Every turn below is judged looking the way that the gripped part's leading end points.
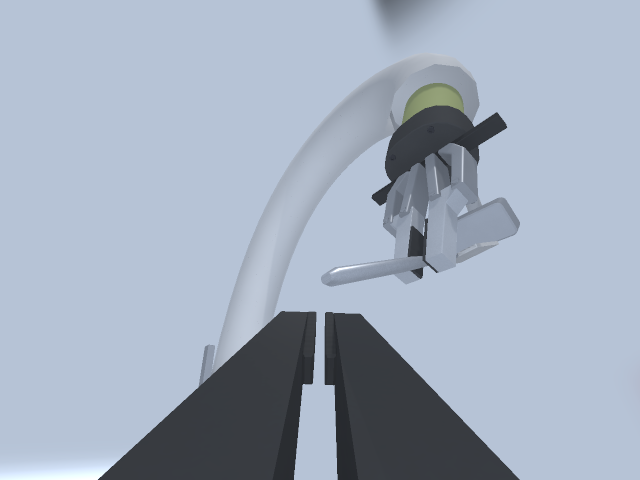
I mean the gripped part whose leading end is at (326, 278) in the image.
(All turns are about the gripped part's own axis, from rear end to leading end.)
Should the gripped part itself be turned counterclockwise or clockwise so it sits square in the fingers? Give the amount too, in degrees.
6° counterclockwise
